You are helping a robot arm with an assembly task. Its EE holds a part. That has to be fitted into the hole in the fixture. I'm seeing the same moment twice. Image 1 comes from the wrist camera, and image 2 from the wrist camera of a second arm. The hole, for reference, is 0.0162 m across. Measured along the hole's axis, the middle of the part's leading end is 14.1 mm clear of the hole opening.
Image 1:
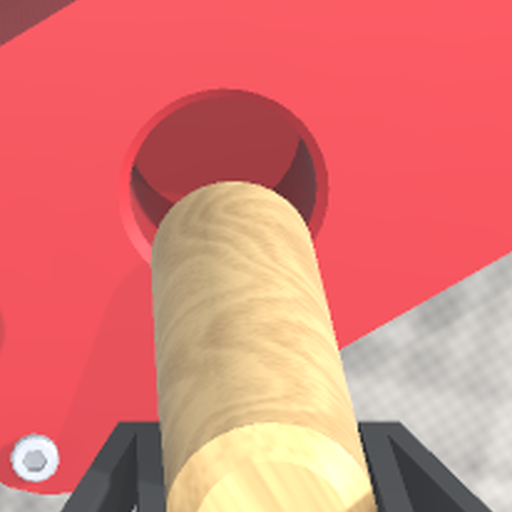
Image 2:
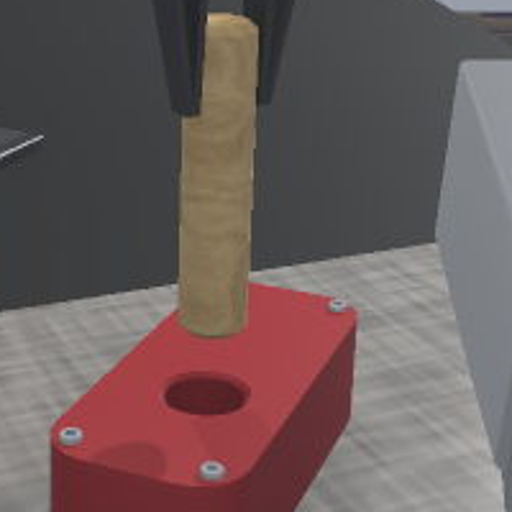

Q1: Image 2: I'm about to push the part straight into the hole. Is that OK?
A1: Yes. It's lined up and straight, so guide it straight in.
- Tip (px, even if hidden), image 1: [231, 254]
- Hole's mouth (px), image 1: [223, 191]
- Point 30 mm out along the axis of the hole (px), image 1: [239, 296]
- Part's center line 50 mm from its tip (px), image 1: [263, 475]
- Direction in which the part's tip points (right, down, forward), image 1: [0.00, -0.34, 0.94]
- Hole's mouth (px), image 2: [205, 392]
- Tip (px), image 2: [211, 328]
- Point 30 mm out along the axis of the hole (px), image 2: [209, 248]
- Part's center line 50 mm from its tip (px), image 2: [220, 73]
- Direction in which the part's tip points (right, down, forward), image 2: [-0.03, 0.96, 0.28]
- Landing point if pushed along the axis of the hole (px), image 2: [209, 395]
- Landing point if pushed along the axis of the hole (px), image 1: [224, 207]
